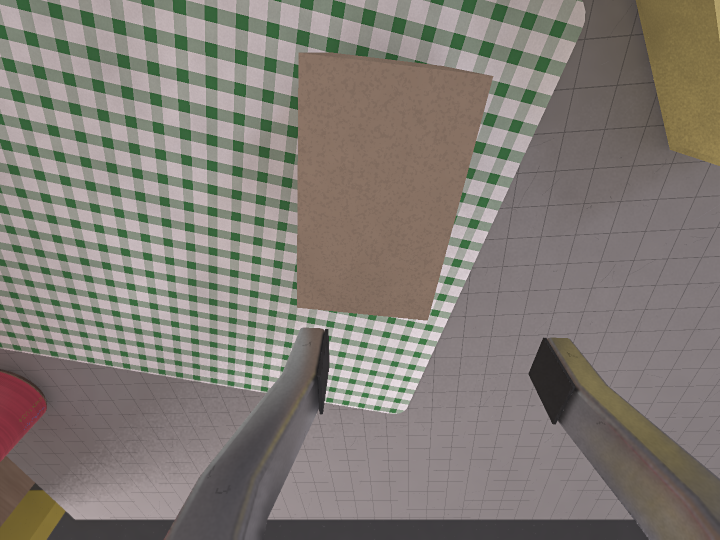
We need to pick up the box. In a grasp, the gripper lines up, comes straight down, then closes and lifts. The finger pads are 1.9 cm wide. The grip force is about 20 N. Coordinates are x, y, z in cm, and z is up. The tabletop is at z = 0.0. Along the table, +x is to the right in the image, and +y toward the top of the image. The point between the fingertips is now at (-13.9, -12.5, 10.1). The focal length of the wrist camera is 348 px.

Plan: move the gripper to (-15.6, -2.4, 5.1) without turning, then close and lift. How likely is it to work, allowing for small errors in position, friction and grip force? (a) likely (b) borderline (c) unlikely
c

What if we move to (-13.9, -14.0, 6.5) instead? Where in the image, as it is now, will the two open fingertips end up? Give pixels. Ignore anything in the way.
(338, 316) and (496, 322)

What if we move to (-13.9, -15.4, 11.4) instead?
(329, 427) and (527, 435)

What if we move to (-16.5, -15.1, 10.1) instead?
(269, 392) and (453, 400)

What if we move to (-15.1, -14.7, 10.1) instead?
(301, 387) and (489, 395)

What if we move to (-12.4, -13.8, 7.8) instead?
(369, 331) and (540, 338)

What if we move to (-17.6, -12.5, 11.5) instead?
(214, 374) and (438, 384)

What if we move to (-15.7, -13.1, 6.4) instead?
(301, 298) and (462, 304)
